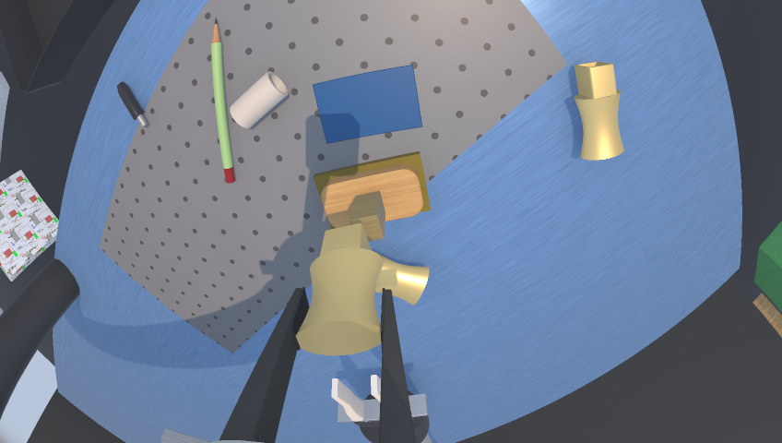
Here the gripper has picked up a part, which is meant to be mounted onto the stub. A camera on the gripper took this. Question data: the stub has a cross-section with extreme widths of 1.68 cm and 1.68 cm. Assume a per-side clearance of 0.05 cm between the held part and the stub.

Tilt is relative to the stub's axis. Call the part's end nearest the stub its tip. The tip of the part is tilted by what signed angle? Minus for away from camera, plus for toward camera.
+3.7°

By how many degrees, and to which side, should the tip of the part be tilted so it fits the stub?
3.7° to the right

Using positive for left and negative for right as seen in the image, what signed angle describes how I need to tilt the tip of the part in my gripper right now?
-3.7°

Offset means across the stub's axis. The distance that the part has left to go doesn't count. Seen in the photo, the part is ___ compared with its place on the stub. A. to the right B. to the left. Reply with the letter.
B

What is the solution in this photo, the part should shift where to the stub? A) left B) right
B

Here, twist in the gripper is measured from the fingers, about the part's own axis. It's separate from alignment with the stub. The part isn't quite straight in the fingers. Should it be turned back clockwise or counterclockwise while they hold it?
It should be turned back clockwise, 12.2 degrees.

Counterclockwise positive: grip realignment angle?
-12.2°

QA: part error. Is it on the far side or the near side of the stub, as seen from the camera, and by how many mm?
Far side, 3.7 mm
